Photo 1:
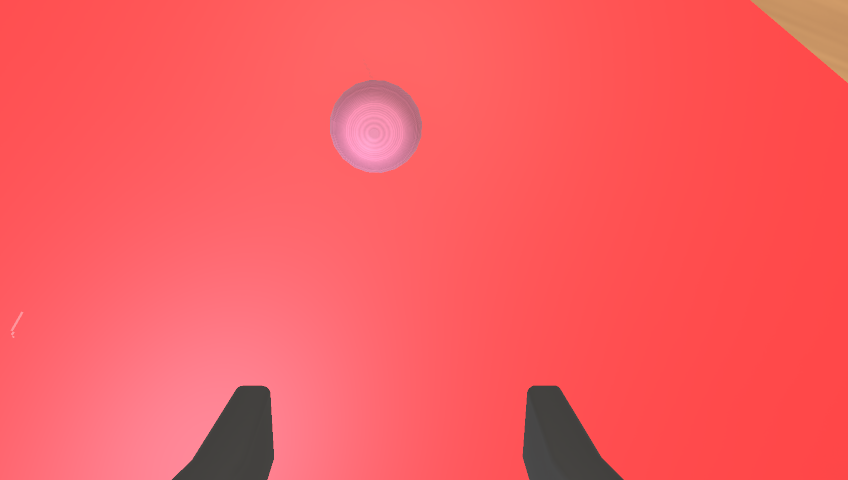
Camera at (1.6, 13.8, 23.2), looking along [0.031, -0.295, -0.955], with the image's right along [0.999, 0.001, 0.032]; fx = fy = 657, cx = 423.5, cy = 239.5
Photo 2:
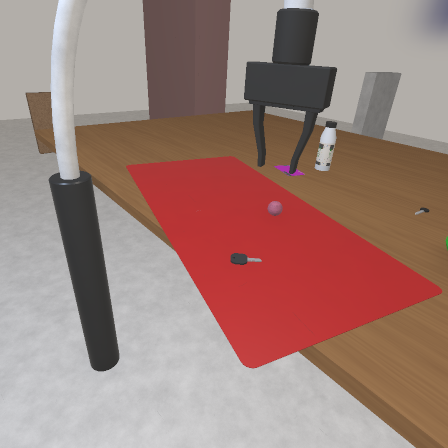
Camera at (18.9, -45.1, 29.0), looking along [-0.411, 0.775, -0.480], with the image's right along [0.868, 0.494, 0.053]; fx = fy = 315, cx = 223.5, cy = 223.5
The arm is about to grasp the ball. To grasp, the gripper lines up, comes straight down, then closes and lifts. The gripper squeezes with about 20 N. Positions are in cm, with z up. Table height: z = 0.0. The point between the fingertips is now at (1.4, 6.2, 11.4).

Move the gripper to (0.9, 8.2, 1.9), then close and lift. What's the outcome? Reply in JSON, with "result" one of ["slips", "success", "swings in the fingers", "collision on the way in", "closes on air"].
{"result": "closes on air"}

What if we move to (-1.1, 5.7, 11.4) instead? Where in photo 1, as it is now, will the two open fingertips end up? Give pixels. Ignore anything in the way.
(147, 448) and (400, 447)

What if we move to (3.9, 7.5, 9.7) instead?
(393, 329) and (622, 329)

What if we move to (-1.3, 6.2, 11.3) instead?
(138, 425) and (393, 425)
